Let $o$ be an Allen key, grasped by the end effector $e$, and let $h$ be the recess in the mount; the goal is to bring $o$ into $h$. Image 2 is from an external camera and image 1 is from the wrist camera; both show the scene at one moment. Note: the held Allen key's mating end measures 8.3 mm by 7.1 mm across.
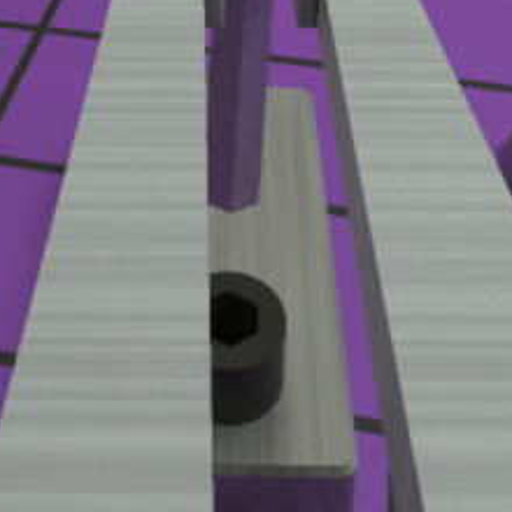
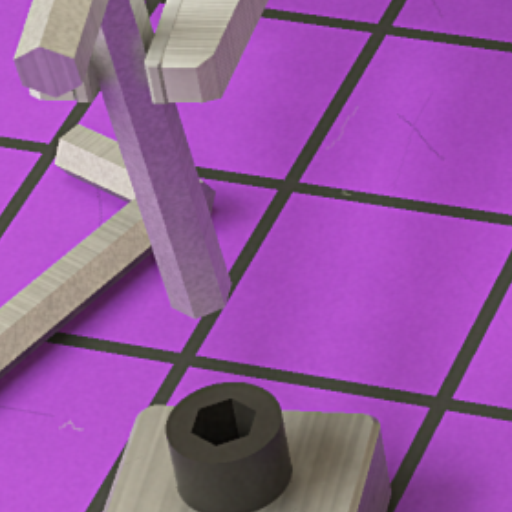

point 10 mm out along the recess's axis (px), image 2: (212, 366)
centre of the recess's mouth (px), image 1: (229, 317)
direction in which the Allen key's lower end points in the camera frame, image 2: [0.13, 0.72, 0.68]
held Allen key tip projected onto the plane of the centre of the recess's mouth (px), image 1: (227, 322)
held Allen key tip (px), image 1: (229, 194)
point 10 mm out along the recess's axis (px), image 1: (230, 260)
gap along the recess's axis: 21.4 mm
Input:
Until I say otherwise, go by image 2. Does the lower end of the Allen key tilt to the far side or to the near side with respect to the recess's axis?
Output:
far side
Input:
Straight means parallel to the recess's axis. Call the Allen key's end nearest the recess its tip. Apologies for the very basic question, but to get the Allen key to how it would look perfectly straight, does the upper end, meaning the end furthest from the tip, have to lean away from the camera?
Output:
Yes
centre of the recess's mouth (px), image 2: (223, 421)
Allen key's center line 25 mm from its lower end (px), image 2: (159, 162)
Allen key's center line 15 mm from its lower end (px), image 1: (236, 90)
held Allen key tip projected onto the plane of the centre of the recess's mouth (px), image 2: (226, 418)
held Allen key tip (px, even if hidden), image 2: (202, 298)
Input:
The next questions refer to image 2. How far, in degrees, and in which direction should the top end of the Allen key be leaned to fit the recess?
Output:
4° to the right
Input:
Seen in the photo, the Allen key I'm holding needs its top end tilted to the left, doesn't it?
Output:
No
